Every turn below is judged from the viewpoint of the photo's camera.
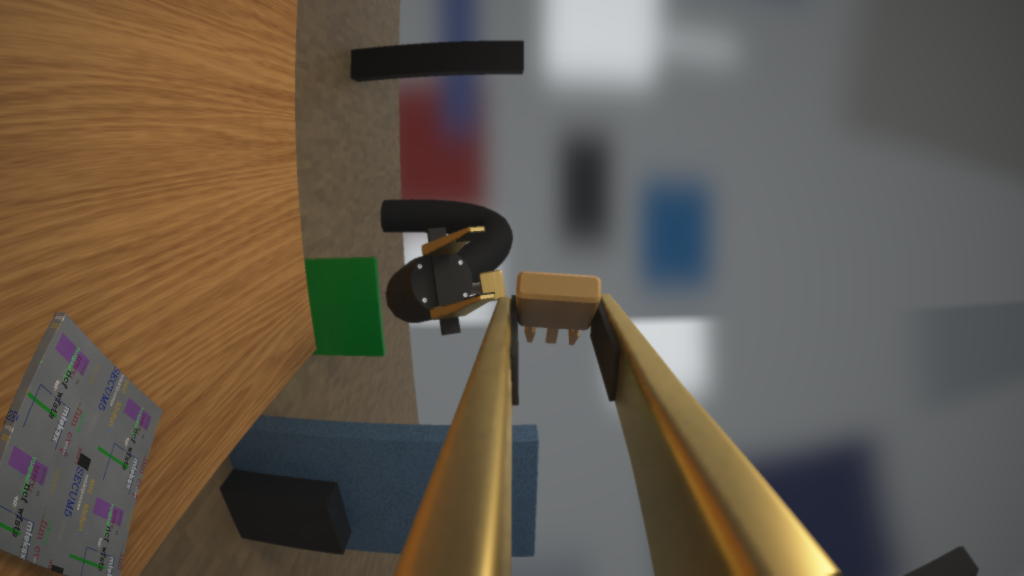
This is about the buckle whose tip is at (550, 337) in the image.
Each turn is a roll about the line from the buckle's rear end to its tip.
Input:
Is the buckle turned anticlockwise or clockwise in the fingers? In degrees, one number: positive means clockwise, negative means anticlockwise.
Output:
5.9
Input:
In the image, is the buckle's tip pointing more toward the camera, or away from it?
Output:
away
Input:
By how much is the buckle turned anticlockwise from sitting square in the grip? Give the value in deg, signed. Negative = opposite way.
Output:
-5.9
